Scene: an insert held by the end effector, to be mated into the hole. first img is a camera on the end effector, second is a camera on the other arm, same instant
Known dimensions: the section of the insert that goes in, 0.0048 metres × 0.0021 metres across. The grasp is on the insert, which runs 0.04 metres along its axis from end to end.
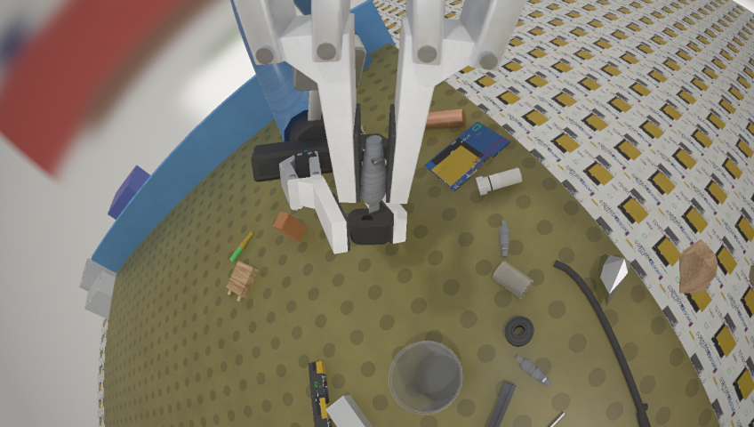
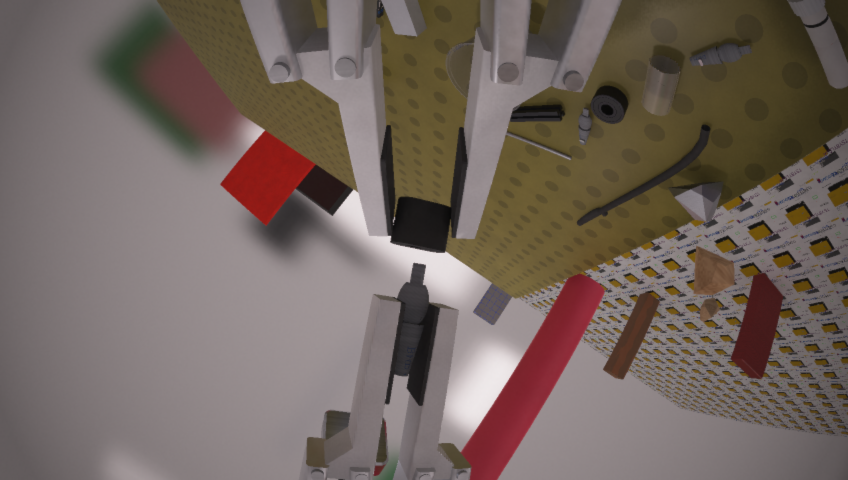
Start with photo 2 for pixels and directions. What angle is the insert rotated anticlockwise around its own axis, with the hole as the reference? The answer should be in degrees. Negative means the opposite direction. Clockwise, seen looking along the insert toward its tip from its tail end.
24.3

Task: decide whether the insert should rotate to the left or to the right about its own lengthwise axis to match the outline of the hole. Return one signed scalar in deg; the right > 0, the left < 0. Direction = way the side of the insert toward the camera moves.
24.3

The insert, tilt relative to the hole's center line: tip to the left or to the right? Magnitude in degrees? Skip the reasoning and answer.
0.2 degrees left

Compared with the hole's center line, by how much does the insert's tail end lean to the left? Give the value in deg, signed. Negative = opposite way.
-0.2

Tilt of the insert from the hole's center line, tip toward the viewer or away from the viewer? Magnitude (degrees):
0.6 degrees toward

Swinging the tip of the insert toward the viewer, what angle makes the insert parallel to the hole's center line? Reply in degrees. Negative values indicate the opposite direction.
-0.6
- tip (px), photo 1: (373, 209)
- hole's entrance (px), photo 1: (367, 217)
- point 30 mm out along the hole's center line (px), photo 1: (366, 171)
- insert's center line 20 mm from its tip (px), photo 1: (373, 179)
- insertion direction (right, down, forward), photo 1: [-0.01, 0.58, 0.81]
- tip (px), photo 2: (419, 263)
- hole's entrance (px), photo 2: (414, 247)
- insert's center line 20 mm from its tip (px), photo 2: (409, 319)
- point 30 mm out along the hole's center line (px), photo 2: (399, 331)
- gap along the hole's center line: 5.4 mm
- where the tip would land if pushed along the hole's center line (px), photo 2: (421, 248)
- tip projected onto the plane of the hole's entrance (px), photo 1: (373, 217)

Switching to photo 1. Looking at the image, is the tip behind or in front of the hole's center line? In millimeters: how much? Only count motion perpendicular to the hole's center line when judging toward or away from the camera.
0.4 mm behind
